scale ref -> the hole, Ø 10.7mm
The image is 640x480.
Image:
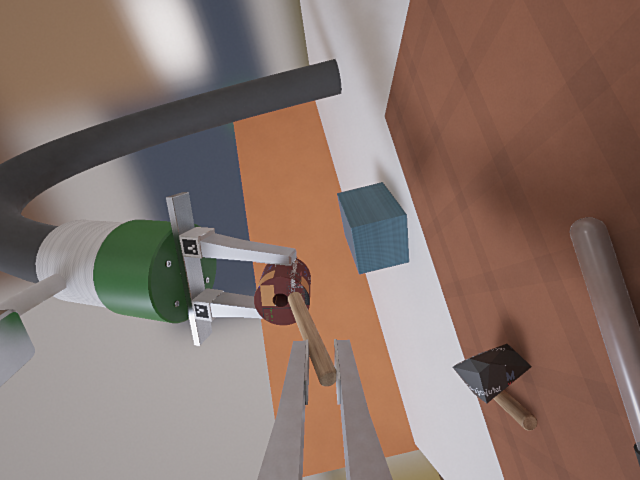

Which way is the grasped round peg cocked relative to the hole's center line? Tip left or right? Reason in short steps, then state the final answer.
Tip at (294, 297)
50 mm back along its center line: (316, 348)
If it were straight, that would be at (287, 350)
The difference has a component of 27.9 px right
At about 2.01 px/mm, that's 27.9 / 2.01 = 13.9 mm
Its tail end leans asin(13.9 / 50) = 16° that way, so its tip points left
Answer: Left
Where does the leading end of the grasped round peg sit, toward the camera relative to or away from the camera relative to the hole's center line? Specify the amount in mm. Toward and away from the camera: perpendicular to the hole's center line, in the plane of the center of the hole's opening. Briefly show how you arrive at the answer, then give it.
Tip at (294, 297), hole at (280, 300)
Gap along the axis ≈ 5.5 mm
Pushed straight in, it lands at (295, 293)
Its miss has a component of 9.1 px toward the camera
Scale that way ≈ 1.32 px/mm
Offset = 9.1 / 1.32 = 6.9 mm
Answer: Toward, 6.9 mm
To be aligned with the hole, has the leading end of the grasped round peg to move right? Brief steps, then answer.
Tip at (294, 297), hole at (280, 300)
Gap along the axis ≈ 5.5 mm
Pushed straight in, it lands at (295, 293)
Its miss has a component of 13.3 px right
Scale that way ≈ 1.51 px/mm
Offset = 13.3 / 1.51 = 8.8 mm
Answer: No
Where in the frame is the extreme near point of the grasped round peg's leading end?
(295, 292)
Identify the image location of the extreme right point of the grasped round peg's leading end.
(300, 297)
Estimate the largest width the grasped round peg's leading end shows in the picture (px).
12 px
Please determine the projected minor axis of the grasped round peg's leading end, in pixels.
10 px
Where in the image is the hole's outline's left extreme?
(272, 299)
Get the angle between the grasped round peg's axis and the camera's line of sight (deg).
33°
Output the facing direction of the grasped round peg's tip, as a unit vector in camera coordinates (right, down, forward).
[-0.29, -0.34, 0.89]
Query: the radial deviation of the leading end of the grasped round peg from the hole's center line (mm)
11.2 mm
